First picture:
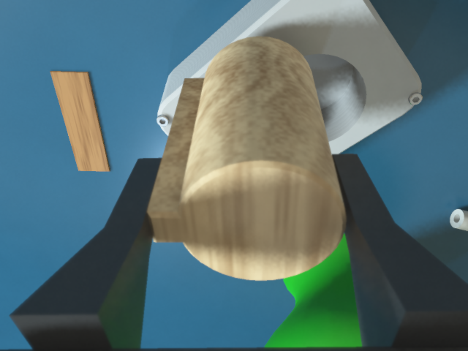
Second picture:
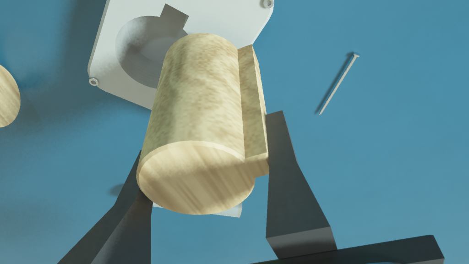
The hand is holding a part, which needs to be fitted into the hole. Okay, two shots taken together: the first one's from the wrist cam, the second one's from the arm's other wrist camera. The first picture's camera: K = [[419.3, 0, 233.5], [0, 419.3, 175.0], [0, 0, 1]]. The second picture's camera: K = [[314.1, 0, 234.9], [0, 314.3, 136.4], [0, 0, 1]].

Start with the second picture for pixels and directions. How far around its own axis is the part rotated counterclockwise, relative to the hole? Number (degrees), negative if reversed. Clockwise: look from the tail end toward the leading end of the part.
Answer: -40

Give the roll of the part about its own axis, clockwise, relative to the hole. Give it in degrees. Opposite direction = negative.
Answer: 40

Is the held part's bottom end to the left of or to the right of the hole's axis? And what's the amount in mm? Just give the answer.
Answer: Right, 24.8 mm

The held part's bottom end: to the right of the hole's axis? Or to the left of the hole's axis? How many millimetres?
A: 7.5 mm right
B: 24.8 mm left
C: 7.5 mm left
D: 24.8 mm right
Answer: D

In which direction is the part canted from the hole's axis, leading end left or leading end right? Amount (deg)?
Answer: Left, 2 deg

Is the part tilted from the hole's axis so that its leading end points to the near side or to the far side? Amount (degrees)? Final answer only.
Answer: 0 deg
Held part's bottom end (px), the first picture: (258, 88)
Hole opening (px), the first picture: (313, 103)
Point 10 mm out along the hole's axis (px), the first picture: (316, 116)
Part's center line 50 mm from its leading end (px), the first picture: (259, 174)
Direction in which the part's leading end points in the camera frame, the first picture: [0.04, -0.63, 0.77]
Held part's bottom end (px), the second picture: (204, 69)
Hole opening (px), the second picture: (156, 55)
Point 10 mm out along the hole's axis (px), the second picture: (153, 66)
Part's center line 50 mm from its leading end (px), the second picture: (199, 140)
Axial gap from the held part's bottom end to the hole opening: 8.5 mm
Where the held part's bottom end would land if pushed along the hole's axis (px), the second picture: (205, 60)
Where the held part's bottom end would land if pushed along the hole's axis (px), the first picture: (257, 78)

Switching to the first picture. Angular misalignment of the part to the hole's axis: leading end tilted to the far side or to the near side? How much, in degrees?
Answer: Far side, 1 deg
